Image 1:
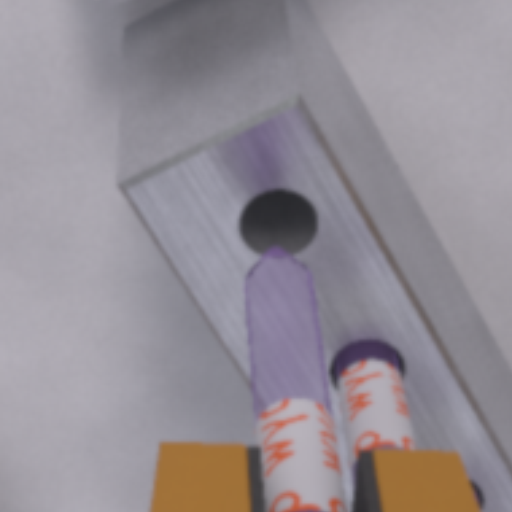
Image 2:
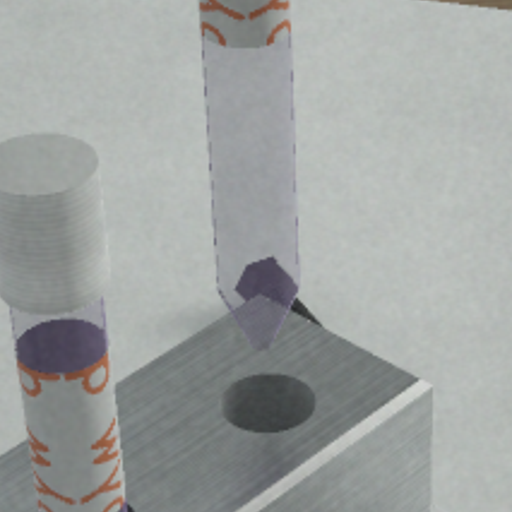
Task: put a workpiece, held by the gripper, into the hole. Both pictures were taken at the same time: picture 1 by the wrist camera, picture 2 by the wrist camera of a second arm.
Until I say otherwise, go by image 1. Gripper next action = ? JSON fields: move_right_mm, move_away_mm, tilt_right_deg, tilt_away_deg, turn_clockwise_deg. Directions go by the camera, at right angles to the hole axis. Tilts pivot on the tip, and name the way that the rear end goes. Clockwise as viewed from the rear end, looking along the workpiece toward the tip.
{"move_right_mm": 0.8, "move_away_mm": -0.1, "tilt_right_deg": 0, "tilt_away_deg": 0, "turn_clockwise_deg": 0}
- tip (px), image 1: (275, 253)
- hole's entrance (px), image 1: (278, 224)
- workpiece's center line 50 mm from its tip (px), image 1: (303, 505)
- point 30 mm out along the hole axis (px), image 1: (293, 353)
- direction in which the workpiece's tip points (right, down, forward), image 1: [0.02, -0.52, 0.86]
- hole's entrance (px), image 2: (267, 402)
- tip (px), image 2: (261, 344)
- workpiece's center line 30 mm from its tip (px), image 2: (249, 95)
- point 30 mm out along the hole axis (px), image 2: (256, 163)
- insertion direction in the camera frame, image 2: [-0.03, 0.77, 0.63]
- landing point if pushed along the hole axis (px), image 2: (264, 398)
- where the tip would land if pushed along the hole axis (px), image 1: (272, 225)
